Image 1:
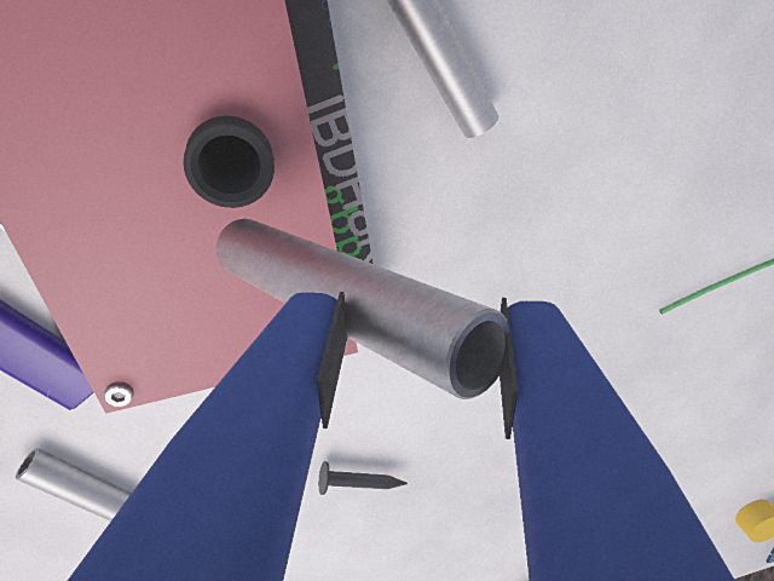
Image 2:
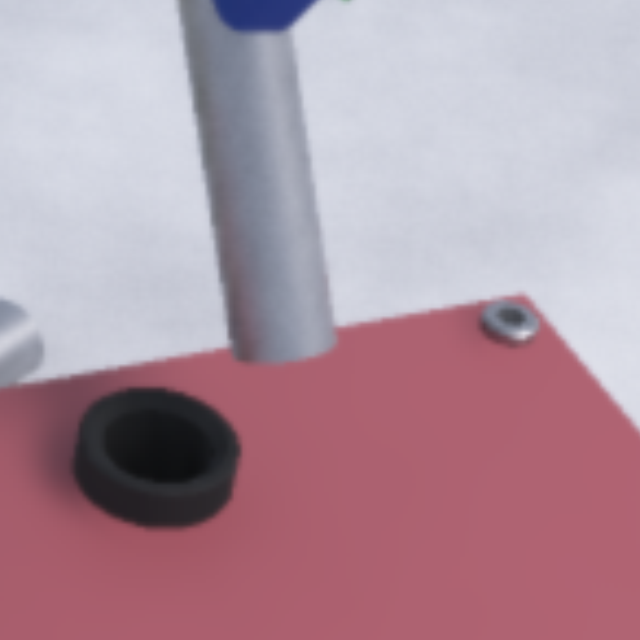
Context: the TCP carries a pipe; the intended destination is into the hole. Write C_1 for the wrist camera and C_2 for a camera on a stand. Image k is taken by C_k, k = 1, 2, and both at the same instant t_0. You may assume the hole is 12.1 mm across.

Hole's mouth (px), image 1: [229, 167]
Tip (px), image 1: [243, 247]
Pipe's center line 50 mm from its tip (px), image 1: [416, 325]
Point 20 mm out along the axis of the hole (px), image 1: [226, 205]
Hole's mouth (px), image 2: [159, 437]
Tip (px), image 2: [284, 347]
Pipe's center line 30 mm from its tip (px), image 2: [243, 75]
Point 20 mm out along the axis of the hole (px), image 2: [188, 294]
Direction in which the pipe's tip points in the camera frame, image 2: [0.19, 0.96, 0.22]
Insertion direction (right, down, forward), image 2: [-0.04, 0.77, 0.63]
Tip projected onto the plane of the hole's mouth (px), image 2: [267, 421]
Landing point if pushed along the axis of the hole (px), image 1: [243, 225]
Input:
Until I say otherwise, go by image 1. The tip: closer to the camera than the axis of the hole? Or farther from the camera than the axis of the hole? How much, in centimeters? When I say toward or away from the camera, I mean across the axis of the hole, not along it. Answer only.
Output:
Farther, 1.22 cm
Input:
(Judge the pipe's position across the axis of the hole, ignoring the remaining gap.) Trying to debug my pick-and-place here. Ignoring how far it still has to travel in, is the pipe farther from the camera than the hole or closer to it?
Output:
Farther
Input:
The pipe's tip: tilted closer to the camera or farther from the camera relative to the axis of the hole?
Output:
Farther
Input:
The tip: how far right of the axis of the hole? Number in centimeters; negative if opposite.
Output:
0.32
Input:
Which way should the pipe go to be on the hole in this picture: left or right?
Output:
left
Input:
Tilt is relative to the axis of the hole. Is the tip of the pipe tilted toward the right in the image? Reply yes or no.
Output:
no
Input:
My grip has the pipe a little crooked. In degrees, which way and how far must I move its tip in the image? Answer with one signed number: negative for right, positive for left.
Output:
-26°
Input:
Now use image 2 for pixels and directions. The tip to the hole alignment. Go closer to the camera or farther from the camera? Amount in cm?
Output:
Closer, 0.64 cm
